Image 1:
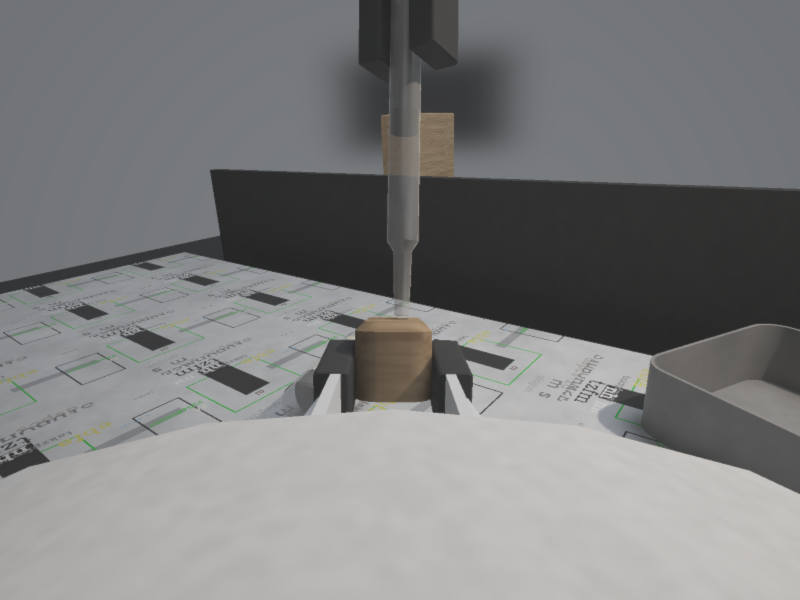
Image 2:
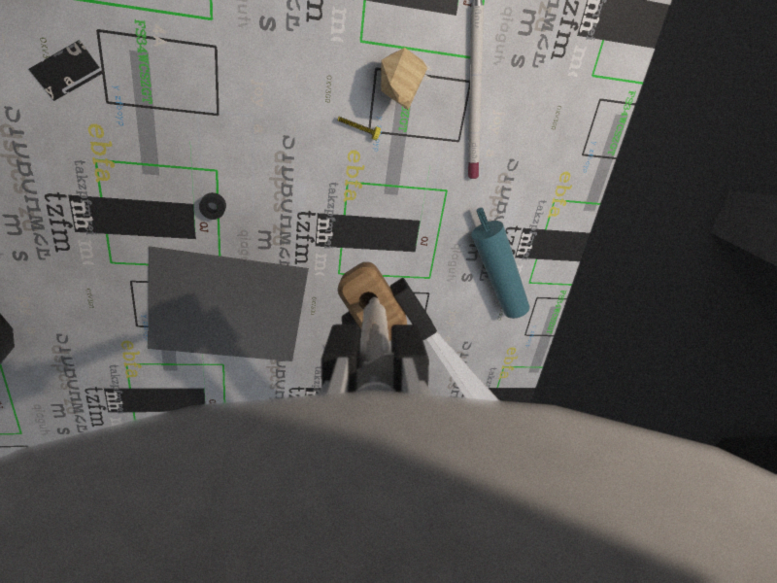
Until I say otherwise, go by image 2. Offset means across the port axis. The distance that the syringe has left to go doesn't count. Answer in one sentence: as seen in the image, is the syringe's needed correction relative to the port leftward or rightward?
Its needed correction is leftward.
